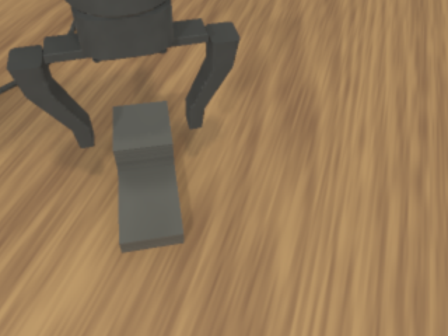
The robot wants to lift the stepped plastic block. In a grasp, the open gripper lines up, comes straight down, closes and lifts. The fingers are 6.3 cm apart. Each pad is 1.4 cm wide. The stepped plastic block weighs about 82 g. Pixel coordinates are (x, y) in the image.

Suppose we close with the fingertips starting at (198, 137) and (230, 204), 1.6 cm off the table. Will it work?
No.
